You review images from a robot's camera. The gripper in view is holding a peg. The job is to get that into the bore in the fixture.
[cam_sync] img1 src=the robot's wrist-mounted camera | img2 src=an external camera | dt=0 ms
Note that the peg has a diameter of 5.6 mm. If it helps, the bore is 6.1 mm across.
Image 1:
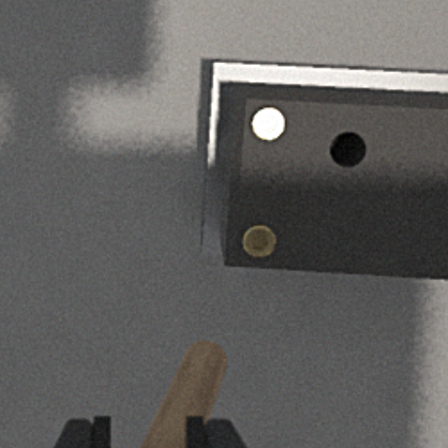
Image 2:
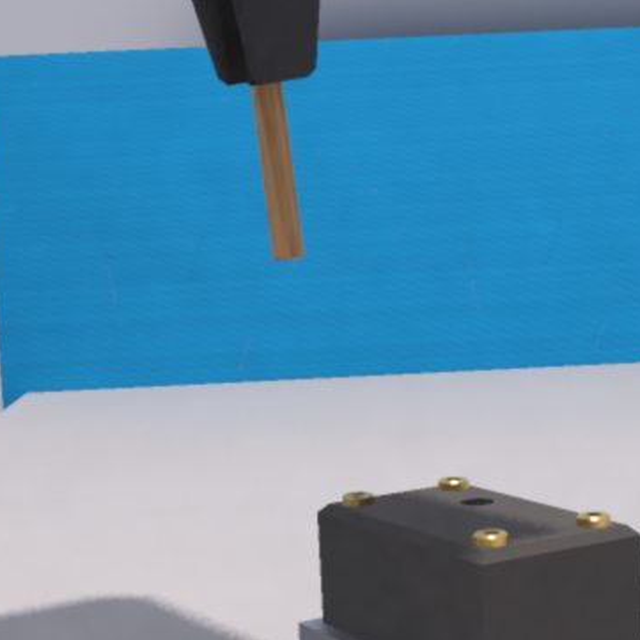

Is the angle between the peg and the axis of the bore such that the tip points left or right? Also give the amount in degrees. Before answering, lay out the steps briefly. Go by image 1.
Tip at (205, 360)
20 mm back along its center line: (179, 425)
If it were straight, that would be at (210, 428)
The difference has a component of 30.4 px left
At about 9.43 px/mm, that's 30.4 / 9.43 = 3.2 mm
Its tail end leans asin(3.2 / 20) = 9° that way, so its tip points right
Answer: Right, 9°
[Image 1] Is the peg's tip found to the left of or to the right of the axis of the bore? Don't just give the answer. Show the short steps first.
Tip at (205, 360), bore at (348, 149)
Gap along the axis ≈ 44.0 mm
Pushed straight in, it lands at (200, 271)
Its miss has a component of 144.3 px left
Scale that way ≈ 5.88 px/mm
Offset = 144.3 / 5.88 = 24.5 mm
Answer: Left
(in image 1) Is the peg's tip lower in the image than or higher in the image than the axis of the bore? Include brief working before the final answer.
Tip at (205, 360), bore at (348, 149)
Gap along the axis ≈ 44.0 mm
Pushed straight in, it lands at (200, 271)
Its miss has a component of 123.1 px toward the bottom of the picture
Scale that way ≈ 5.72 px/mm
Offset = 123.1 / 5.72 = 21.5 mm
Answer: Lower
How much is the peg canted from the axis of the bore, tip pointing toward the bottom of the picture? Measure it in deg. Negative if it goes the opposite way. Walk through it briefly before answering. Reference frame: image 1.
Tip at (205, 360)
20 mm back along its center line: (179, 425)
If it were straight, that would be at (210, 428)
The difference has a component of 1.1 px toward the top of the picture
At about 8.82 px/mm, that's 1.1 / 8.82 = 0.1 mm
Its tail end leans asin(0.1 / 20) = 0° that way
Answer: 0
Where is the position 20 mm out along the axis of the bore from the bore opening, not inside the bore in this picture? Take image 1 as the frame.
(371, 167)
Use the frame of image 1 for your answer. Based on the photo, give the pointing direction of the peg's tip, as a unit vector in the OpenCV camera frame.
[0.22, -0.17, 0.96]
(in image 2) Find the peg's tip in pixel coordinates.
(289, 258)
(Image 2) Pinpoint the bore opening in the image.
(477, 501)
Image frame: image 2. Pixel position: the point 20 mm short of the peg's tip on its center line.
(274, 147)
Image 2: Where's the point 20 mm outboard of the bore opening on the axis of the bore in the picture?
(472, 389)
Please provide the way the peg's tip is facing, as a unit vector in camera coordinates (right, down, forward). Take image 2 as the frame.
[0.13, 0.99, -0.02]
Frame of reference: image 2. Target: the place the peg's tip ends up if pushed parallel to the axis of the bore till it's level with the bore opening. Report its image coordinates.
(302, 500)
